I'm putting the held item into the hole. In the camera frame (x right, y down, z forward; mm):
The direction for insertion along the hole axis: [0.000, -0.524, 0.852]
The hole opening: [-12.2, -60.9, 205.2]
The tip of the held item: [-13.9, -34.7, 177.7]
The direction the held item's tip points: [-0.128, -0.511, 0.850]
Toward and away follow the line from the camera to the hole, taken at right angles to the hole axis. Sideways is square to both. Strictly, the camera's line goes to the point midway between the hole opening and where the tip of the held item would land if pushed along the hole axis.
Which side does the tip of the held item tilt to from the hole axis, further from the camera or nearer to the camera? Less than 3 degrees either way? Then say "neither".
neither
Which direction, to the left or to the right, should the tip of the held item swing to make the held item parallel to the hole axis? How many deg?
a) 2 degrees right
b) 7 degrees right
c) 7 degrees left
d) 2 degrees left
b
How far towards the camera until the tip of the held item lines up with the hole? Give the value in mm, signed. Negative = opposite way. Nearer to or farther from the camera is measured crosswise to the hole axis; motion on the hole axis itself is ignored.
8.1
